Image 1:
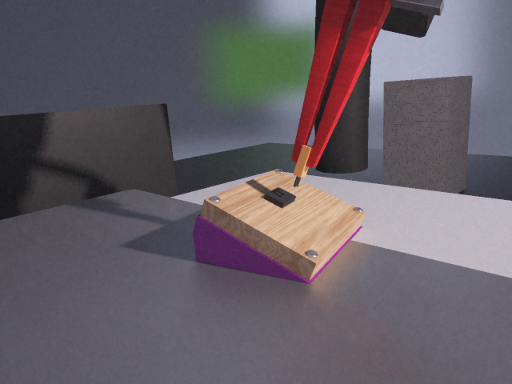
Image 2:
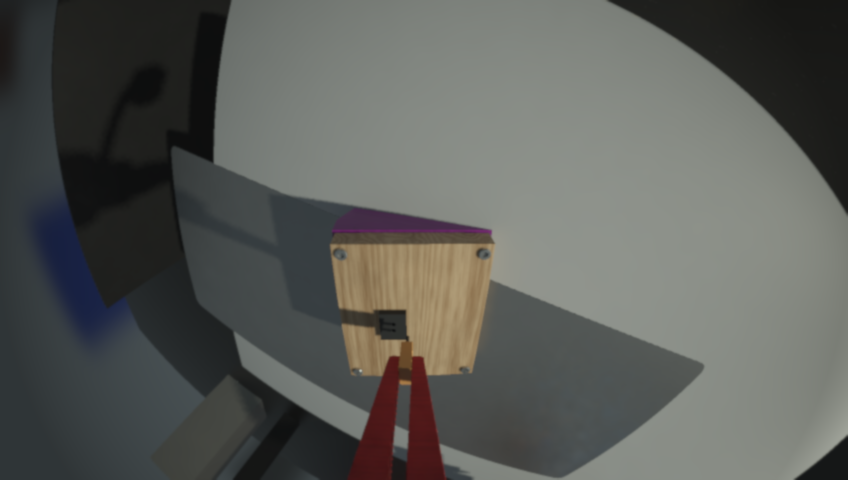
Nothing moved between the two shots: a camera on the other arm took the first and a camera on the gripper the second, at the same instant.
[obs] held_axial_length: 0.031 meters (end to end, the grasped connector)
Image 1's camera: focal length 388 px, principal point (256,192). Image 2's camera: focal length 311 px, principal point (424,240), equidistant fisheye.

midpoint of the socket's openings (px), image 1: (281,194)
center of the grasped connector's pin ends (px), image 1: (295,186)
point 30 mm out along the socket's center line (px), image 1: (293,158)
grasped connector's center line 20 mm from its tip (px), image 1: (304,160)
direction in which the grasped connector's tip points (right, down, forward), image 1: [-0.29, 0.92, 0.25]
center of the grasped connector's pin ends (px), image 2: (408,340)
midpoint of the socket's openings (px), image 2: (393,327)
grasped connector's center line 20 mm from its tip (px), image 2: (406,362)
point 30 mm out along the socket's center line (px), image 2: (392,366)
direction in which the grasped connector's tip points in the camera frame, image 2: [0.00, -0.30, 0.96]
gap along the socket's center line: 11 mm
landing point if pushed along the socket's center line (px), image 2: (407,327)
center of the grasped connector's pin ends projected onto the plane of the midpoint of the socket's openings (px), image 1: (291,199)
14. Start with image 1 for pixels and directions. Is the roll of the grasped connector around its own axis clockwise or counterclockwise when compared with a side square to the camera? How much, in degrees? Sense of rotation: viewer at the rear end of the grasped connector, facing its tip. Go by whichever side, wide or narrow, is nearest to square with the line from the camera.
Unclear from this view: probably between 49° clockwise and 0°. I'd look again from closer, or from another side.
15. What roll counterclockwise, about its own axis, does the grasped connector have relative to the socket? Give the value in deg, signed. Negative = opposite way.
+1
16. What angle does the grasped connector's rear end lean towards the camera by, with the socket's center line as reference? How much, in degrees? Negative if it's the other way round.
-11
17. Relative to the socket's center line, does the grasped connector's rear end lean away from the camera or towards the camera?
away
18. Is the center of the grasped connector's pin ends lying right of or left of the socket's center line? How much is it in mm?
8 mm right
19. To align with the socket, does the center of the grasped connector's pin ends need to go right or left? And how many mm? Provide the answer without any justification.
8 mm left
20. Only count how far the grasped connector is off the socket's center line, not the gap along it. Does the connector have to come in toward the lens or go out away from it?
out
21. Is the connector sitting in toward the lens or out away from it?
in
